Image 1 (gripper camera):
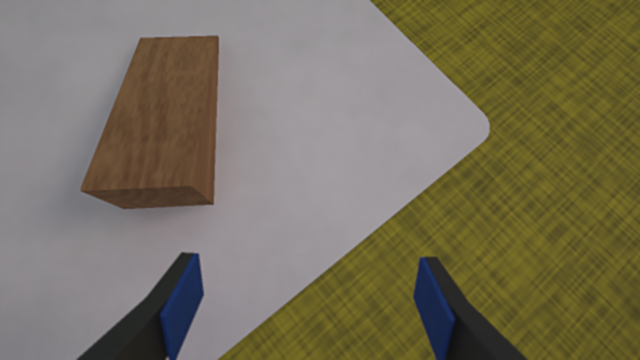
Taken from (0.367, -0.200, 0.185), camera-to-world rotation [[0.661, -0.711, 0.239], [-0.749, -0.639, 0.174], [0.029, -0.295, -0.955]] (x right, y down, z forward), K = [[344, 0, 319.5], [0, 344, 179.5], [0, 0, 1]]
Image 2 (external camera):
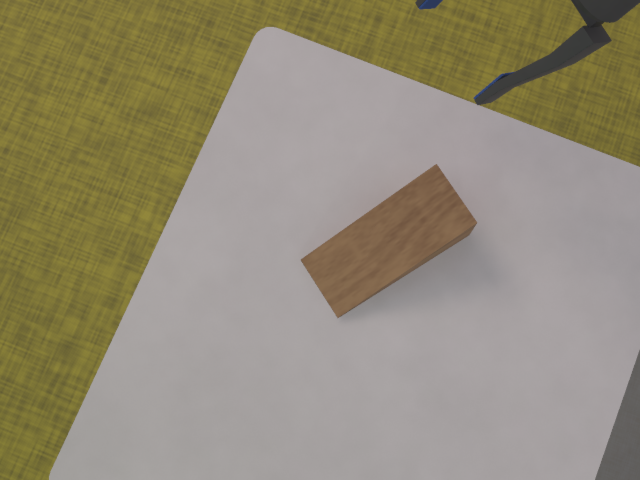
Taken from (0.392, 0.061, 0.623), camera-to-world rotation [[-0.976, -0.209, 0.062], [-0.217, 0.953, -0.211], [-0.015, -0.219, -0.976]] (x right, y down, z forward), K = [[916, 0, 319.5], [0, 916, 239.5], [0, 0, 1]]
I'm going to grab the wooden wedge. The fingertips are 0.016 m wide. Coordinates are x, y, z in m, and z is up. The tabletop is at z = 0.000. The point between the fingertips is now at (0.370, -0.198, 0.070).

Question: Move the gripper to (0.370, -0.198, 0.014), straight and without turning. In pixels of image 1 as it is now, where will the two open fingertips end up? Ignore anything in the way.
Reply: (237, 277) and (381, 280)

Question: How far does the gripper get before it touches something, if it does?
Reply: All the way

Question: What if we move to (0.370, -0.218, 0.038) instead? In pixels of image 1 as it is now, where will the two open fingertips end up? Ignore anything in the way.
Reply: (259, 309) and (430, 312)

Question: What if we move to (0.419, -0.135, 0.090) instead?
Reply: (163, 24) and (371, 31)
